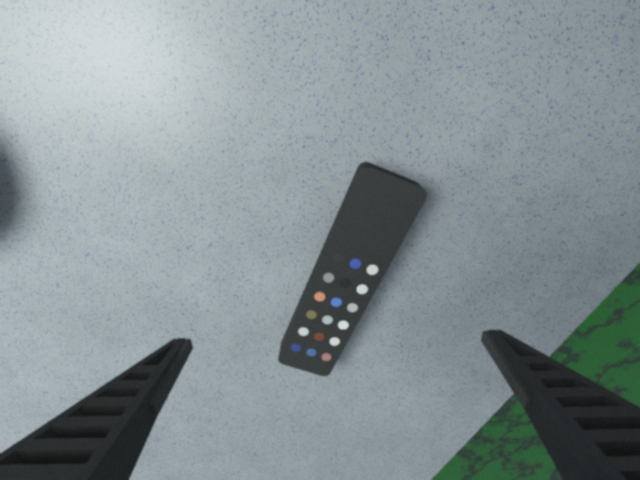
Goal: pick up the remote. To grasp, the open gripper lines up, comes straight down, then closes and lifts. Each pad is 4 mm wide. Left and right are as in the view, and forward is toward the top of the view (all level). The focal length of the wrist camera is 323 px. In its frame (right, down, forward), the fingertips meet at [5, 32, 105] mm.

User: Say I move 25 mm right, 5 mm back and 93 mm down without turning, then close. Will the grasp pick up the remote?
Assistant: No

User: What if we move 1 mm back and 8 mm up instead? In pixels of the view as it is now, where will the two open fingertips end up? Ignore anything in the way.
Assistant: [183, 364] and [491, 357]

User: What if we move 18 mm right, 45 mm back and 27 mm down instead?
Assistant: [268, 379] and [474, 374]

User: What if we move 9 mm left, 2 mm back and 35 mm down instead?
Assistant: [202, 290] and [421, 282]

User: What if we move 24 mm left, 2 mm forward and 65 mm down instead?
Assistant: [192, 250] and [376, 243]

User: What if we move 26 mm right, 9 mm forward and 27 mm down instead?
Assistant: [279, 277] and [521, 269]

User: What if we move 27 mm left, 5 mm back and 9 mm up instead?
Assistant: [98, 372] and [399, 365]

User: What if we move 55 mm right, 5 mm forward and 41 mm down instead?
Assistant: [350, 269] and [571, 261]

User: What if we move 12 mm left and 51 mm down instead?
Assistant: [208, 266] and [407, 259]
